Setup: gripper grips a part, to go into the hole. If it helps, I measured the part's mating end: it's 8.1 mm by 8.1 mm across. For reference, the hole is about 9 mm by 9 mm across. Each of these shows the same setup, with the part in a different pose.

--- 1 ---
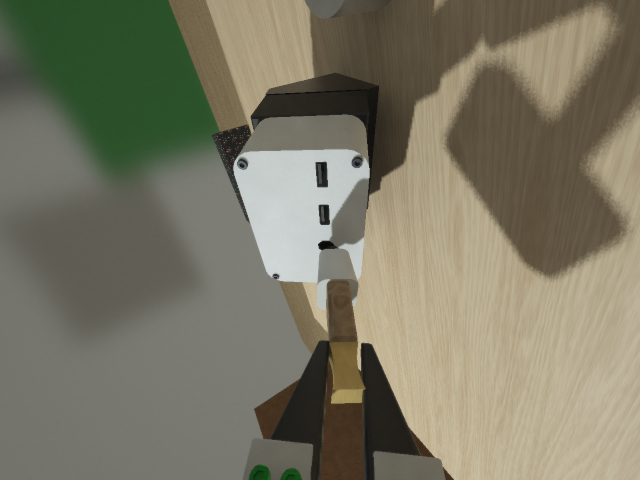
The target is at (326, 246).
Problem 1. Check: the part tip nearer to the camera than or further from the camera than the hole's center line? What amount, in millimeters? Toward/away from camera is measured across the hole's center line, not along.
nearer, 0.6 mm
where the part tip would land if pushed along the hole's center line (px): (332, 246)

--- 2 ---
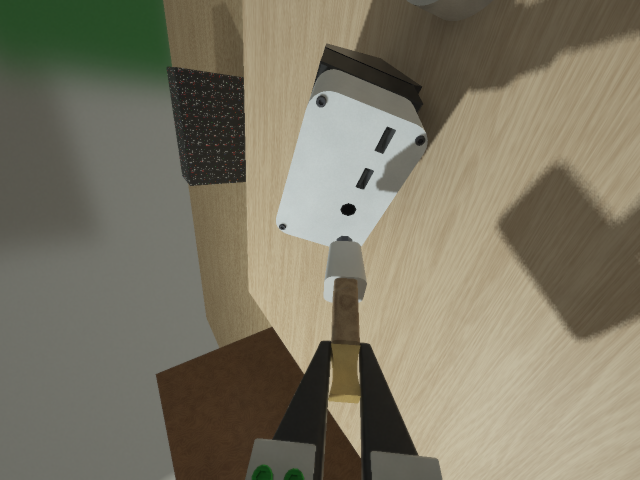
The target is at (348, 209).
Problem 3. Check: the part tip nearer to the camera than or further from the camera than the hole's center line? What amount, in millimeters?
nearer, 0.7 mm
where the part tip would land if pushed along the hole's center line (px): (345, 208)

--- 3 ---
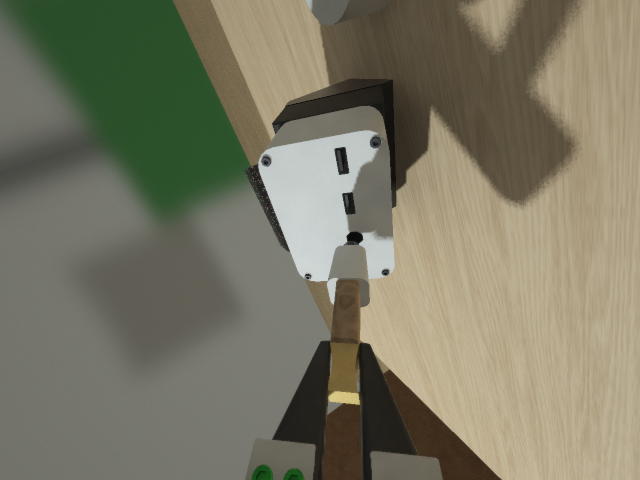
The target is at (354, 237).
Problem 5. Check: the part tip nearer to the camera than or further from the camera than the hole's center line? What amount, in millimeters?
further, 0.1 mm
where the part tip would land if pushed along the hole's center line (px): (351, 238)

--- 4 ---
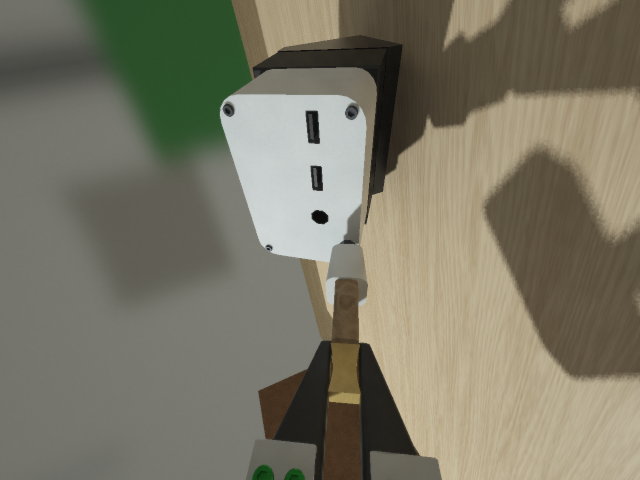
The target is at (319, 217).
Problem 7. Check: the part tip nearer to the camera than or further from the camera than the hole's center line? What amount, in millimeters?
further, 11.1 mm
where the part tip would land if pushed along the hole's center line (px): (348, 242)

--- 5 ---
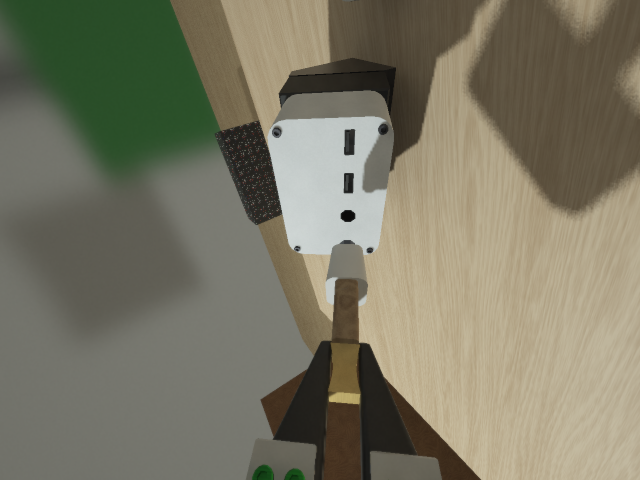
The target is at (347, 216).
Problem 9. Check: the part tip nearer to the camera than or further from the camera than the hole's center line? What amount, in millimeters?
0.0 mm
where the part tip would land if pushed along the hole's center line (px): (347, 216)

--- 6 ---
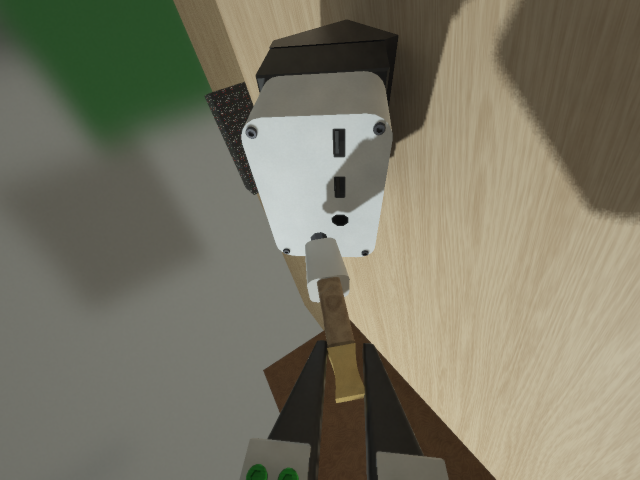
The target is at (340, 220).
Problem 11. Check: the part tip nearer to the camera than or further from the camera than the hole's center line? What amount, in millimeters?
further, 1.7 mm
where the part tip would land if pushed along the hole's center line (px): (320, 220)

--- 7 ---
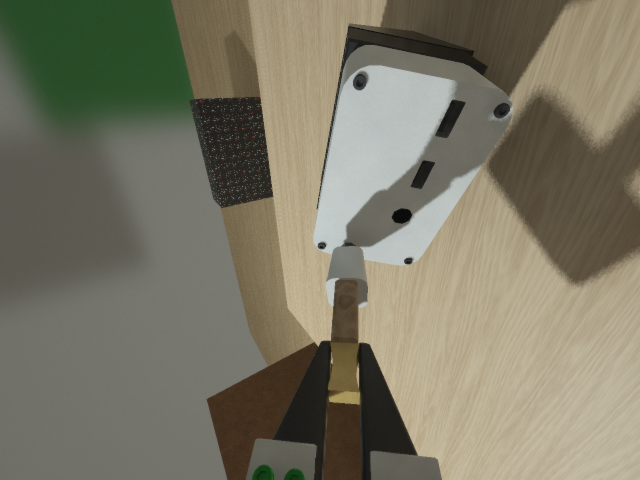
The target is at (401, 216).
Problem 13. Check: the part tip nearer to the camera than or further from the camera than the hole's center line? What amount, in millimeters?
further, 16.4 mm
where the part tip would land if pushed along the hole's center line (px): (348, 245)

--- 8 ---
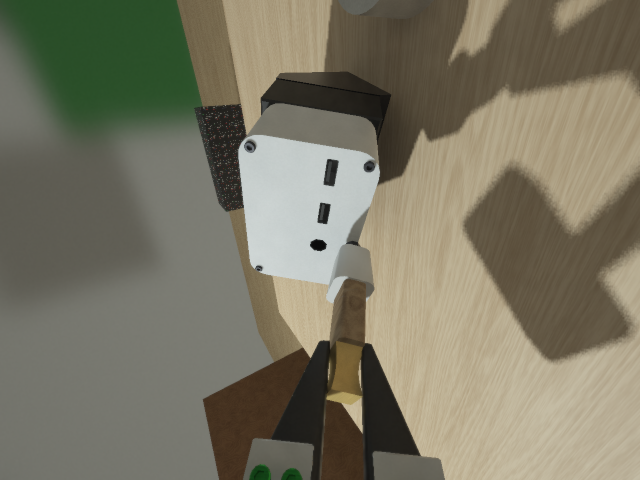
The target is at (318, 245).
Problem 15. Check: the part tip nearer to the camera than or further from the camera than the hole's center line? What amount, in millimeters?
nearer, 2.7 mm
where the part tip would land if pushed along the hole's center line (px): (352, 245)
